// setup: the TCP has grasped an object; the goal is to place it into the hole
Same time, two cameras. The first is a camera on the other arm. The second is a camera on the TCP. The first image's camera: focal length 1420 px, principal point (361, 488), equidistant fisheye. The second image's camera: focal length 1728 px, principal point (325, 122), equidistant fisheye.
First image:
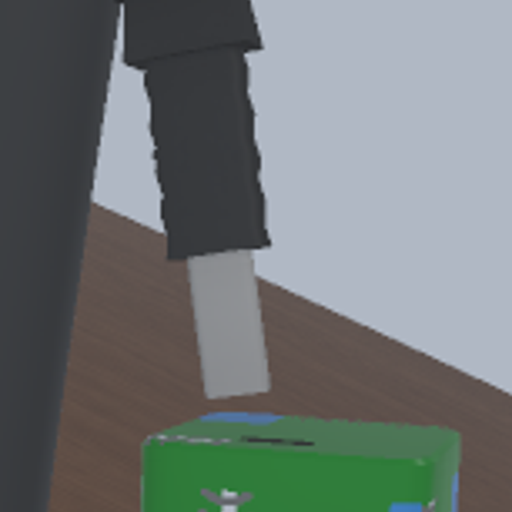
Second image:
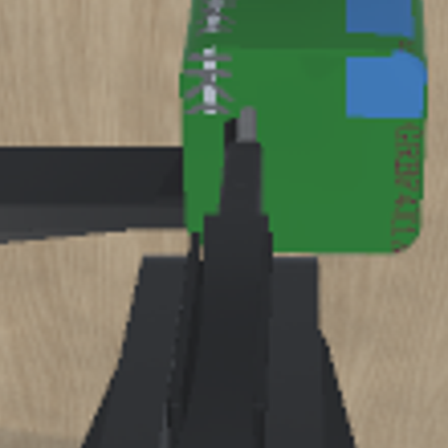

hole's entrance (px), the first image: (276, 441)
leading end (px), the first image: (238, 394)
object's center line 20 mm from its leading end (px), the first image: (205, 145)
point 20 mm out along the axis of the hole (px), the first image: (287, 183)
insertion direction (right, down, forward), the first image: [-0.05, 0.98, 0.17]
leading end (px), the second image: (248, 132)
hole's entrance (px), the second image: (236, 145)
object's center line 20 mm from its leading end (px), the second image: (240, 231)
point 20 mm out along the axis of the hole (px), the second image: (223, 280)
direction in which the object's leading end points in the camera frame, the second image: [-0.01, -0.38, 0.92]
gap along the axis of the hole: 3.3 mm
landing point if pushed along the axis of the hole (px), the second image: (250, 112)
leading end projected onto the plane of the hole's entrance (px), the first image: (236, 436)

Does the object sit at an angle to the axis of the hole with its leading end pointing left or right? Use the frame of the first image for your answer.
right

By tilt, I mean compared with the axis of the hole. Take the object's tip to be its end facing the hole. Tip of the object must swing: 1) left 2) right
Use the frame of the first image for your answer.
1

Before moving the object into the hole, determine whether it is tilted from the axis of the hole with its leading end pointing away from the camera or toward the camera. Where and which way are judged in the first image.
toward

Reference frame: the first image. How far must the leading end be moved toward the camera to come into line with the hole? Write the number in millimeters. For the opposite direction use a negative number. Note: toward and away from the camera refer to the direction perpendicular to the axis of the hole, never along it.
2.2

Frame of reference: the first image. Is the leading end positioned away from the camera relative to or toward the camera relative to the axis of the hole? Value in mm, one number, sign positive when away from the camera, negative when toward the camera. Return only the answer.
2.2
